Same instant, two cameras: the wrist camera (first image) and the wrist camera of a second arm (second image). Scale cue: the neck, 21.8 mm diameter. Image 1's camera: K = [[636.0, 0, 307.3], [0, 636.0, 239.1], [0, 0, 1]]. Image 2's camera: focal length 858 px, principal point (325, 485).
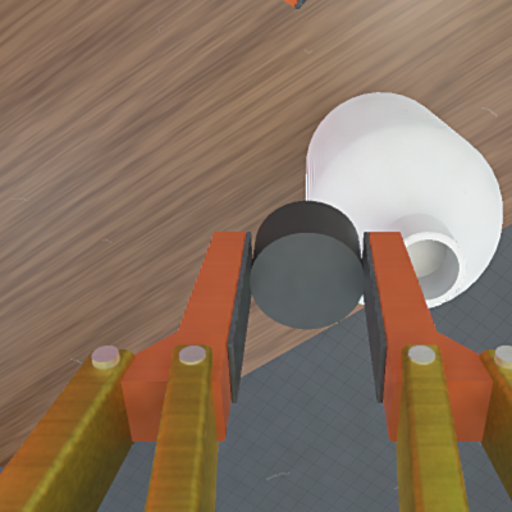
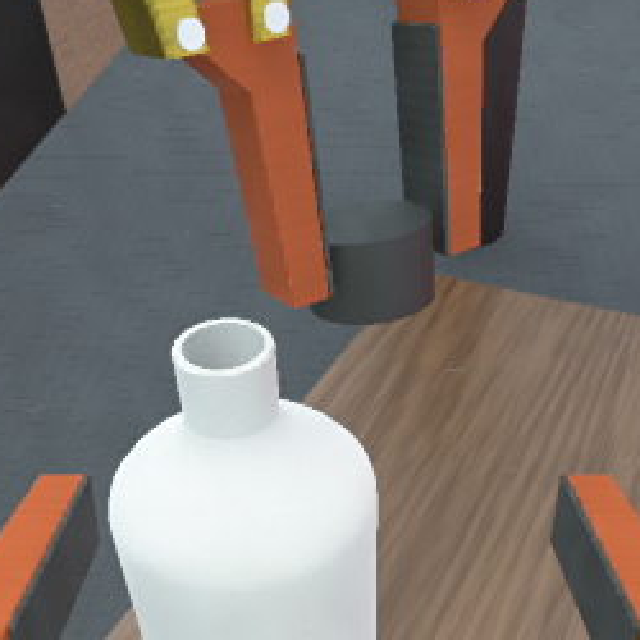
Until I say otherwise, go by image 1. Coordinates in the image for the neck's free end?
(426, 270)

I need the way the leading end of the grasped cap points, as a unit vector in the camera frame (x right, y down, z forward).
[0.00, -0.49, 0.87]

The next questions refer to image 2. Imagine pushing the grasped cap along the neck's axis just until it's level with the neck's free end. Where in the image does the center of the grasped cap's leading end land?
(372, 316)

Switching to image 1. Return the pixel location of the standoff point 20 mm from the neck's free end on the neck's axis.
(441, 302)

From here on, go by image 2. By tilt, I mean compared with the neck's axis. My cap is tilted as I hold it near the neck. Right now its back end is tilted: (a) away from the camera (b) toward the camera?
a

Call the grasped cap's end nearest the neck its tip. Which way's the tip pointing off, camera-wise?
Toward the camera.

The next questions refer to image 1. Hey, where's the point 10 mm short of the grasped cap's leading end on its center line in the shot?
(307, 267)

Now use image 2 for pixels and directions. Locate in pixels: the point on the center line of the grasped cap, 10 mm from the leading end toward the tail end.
(367, 254)

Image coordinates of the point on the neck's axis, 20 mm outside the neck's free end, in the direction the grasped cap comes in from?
(211, 259)

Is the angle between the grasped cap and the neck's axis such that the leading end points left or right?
right

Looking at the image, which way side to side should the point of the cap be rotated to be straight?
Left

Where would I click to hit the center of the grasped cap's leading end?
(372, 299)

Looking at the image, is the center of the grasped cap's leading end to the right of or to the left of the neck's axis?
right

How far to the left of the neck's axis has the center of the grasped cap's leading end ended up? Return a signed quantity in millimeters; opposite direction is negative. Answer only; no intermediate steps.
-32.5

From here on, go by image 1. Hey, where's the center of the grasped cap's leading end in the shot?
(307, 247)

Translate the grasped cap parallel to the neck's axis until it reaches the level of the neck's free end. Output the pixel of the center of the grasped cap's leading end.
(307, 241)

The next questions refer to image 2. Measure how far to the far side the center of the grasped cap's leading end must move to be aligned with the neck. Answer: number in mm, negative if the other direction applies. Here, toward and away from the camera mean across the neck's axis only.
-7.7

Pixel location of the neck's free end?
(223, 345)

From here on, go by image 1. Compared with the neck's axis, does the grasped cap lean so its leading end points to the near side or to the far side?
near side

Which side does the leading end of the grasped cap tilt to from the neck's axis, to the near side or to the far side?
near side
